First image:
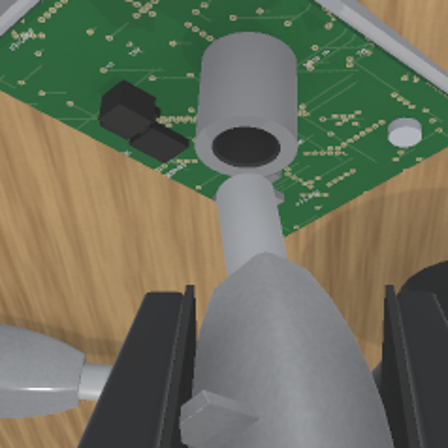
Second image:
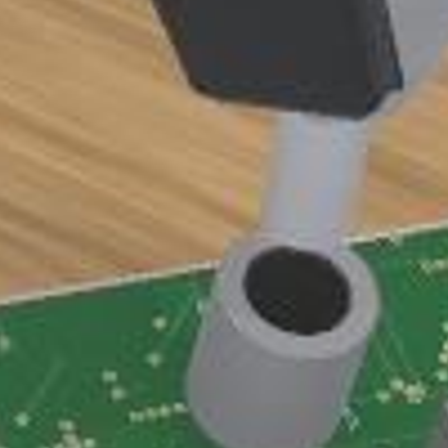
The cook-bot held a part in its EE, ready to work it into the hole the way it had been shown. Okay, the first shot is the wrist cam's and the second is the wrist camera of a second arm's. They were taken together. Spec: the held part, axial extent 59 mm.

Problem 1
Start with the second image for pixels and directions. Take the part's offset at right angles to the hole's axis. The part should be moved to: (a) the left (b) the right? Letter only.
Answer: b
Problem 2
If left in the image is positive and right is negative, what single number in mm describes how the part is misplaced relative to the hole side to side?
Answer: +1.3 mm
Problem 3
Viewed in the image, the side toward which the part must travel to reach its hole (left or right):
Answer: Right
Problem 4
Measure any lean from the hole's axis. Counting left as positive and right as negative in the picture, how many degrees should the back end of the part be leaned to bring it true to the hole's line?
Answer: -5°
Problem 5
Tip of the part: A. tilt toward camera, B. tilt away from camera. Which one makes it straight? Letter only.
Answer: B
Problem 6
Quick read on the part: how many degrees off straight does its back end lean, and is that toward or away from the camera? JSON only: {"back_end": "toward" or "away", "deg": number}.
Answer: {"back_end": "away", "deg": 11}
